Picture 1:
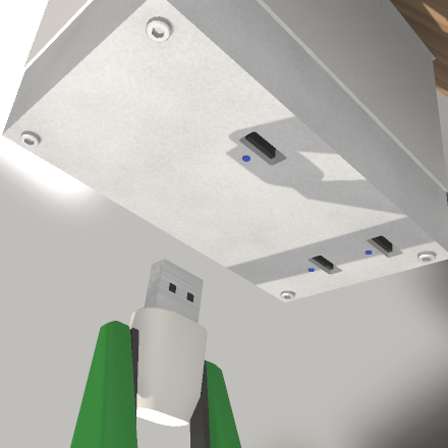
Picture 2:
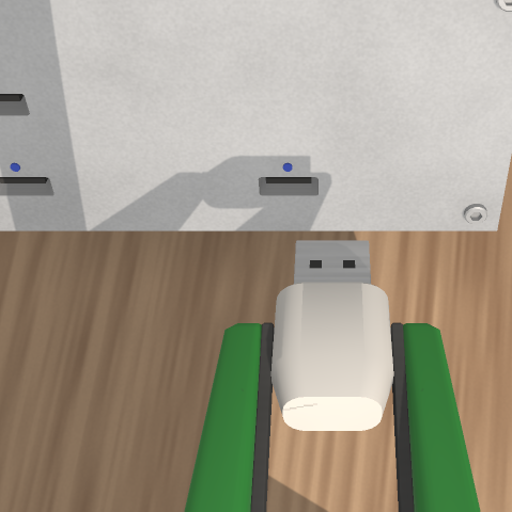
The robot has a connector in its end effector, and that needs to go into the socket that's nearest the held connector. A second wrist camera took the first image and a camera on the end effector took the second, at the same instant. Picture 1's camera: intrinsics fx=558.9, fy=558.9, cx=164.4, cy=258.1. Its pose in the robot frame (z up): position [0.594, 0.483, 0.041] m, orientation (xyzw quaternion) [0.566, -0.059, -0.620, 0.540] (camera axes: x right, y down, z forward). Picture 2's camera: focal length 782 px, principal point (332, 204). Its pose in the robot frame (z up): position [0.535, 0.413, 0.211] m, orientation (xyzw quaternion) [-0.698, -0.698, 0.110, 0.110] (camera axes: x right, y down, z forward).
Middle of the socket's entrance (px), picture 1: (263, 149)
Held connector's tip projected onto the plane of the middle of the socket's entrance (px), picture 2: (332, 131)
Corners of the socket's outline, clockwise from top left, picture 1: (238, 139), (254, 130), (287, 158), (271, 166)
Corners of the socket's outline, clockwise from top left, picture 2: (258, 177), (318, 177), (318, 195), (259, 195)
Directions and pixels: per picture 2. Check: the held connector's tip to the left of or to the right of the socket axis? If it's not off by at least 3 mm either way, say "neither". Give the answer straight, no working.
Right
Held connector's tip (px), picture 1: (177, 271)
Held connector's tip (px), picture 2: (332, 249)
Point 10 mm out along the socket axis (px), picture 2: (286, 218)
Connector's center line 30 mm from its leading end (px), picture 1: (158, 406)
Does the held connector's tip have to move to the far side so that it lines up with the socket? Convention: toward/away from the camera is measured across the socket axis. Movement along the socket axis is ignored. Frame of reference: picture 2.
Yes
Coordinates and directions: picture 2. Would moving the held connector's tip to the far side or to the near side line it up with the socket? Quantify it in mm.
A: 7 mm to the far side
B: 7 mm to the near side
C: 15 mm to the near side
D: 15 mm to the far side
D
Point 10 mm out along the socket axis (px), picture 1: (260, 182)
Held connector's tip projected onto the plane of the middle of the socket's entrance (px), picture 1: (195, 153)
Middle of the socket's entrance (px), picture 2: (288, 186)
